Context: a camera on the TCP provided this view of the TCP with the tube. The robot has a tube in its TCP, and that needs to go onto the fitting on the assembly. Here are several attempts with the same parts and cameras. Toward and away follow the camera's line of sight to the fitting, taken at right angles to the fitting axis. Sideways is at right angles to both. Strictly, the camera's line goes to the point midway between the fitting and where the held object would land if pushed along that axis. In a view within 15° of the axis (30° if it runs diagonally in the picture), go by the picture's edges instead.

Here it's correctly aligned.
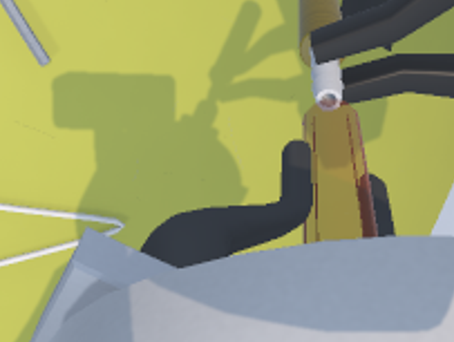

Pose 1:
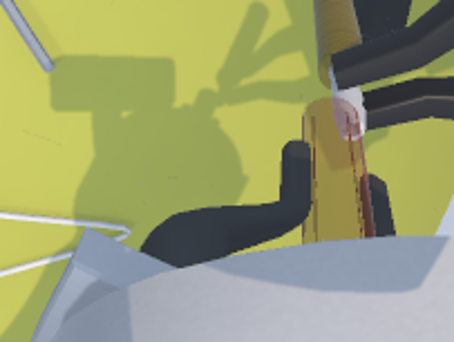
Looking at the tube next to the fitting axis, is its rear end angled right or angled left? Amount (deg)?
0.2 degrees left
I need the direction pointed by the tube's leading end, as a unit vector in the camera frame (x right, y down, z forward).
[0.07, -0.45, 0.89]

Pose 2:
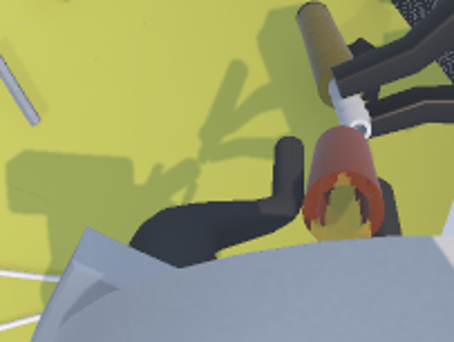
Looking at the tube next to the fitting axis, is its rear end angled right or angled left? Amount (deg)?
2.4 degrees left
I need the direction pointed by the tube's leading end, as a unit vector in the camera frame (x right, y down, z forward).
[0.16, 0.00, 0.99]

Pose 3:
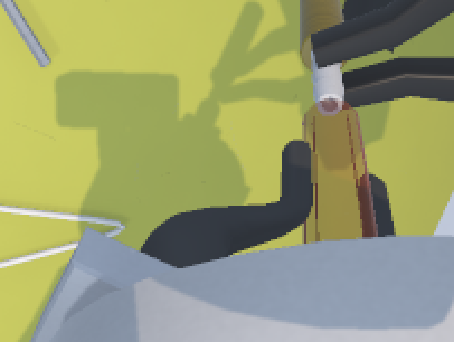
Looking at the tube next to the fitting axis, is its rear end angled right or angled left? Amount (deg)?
0.3 degrees right
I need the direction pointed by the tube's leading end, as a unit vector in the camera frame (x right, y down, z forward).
[0.07, -0.41, 0.91]

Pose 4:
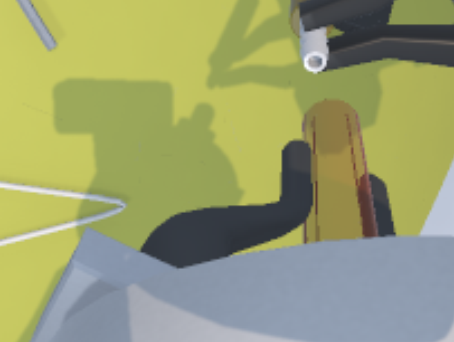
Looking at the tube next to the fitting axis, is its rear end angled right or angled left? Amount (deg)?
0.1 degrees right
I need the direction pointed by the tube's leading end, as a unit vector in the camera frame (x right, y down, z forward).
[0.07, -0.40, 0.91]
